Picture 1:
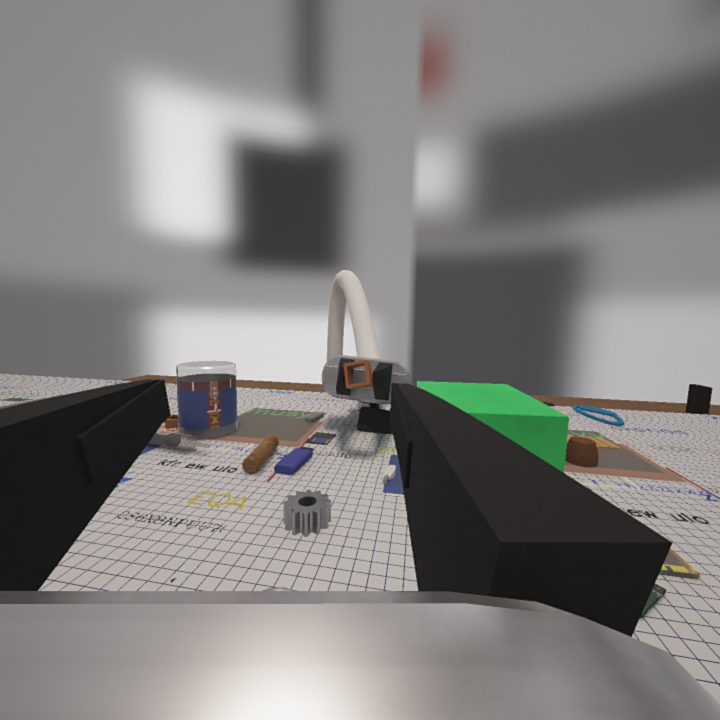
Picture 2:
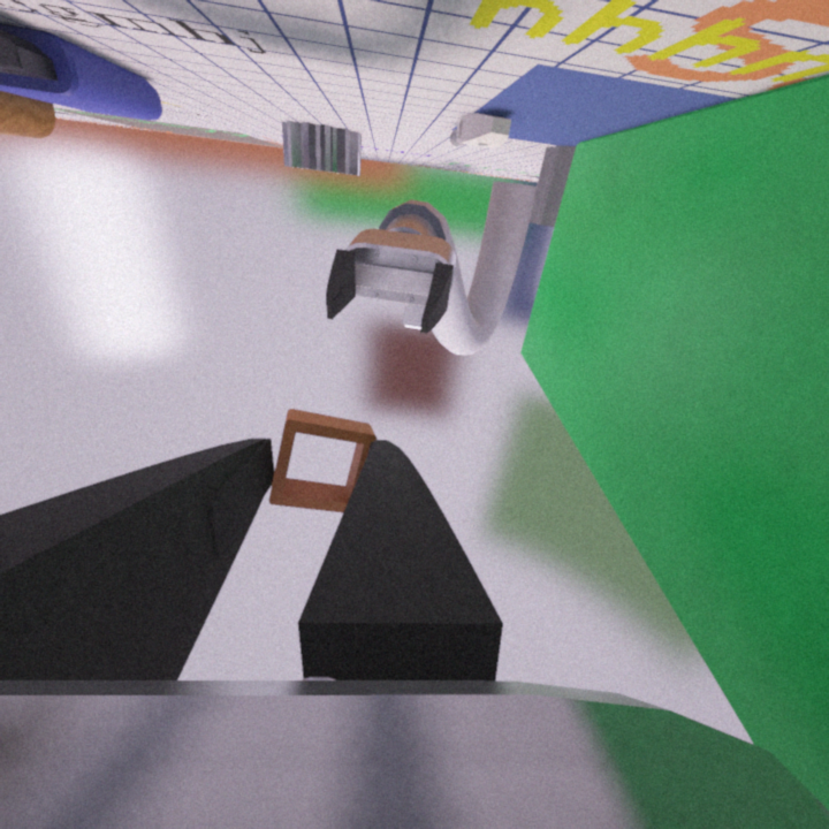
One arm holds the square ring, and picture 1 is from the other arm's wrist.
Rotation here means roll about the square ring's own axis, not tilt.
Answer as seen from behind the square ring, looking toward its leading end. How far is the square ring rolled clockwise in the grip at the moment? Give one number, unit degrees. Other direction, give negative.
15
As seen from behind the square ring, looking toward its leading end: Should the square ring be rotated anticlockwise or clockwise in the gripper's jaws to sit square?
anticlockwise
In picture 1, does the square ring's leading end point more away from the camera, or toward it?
toward
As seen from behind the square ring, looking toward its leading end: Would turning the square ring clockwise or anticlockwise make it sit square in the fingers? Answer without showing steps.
anticlockwise
